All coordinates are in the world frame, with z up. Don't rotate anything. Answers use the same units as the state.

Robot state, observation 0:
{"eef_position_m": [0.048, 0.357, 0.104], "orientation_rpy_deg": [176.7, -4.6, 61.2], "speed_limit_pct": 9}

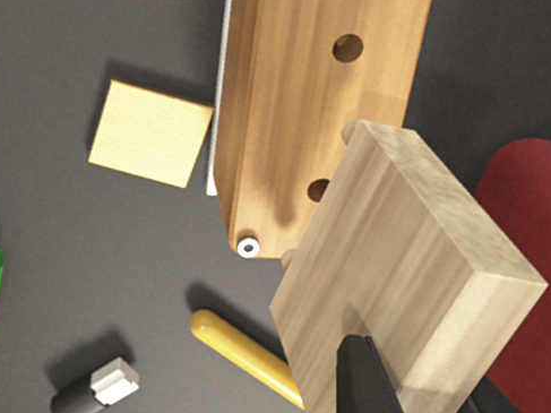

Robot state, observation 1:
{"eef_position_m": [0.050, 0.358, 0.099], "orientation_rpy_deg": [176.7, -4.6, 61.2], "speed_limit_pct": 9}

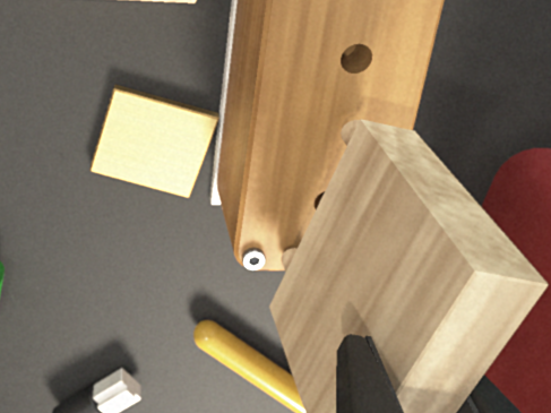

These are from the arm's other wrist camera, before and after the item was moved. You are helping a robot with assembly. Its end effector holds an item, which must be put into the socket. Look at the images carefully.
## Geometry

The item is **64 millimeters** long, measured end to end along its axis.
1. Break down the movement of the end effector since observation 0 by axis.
[0.002, 0.001, -0.005]
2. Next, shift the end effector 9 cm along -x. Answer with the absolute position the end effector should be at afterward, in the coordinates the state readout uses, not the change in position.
[-0.040, 0.358, 0.099]
